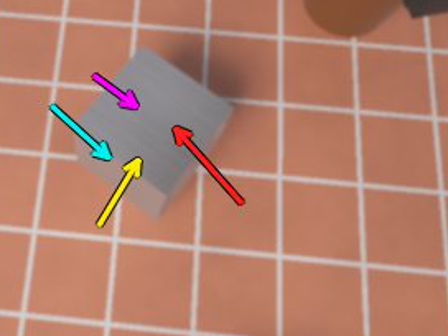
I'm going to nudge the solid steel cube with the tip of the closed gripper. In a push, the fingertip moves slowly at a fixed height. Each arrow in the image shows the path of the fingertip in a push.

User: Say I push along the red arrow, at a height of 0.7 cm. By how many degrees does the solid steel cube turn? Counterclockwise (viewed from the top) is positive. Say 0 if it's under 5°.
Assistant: 42
